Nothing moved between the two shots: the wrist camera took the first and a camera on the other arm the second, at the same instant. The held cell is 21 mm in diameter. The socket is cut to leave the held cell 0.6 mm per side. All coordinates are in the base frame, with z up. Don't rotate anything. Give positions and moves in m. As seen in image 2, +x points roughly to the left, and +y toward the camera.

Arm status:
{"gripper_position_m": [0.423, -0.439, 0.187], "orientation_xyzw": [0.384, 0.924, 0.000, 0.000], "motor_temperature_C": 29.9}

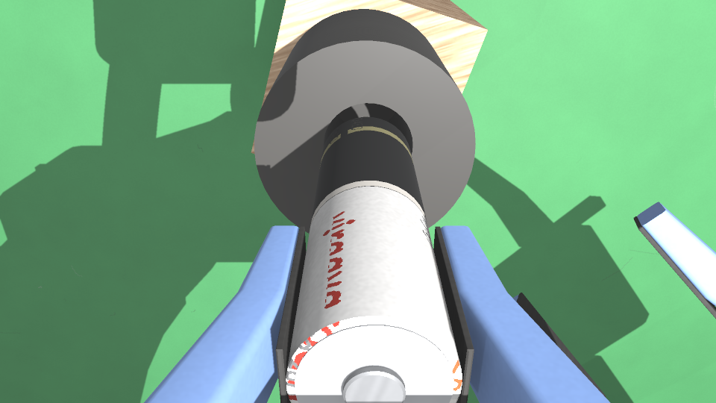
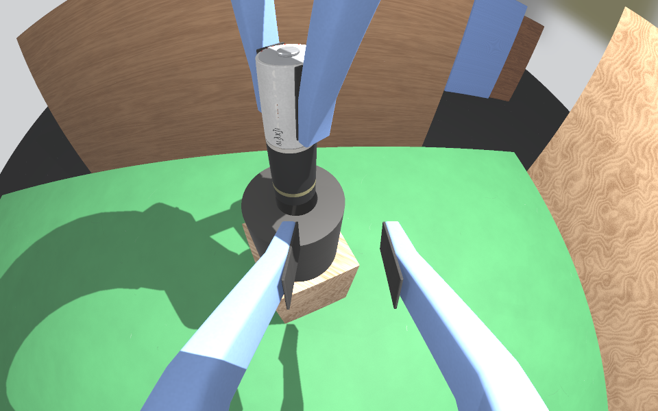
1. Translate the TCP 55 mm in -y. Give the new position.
[0.423, -0.494, 0.187]
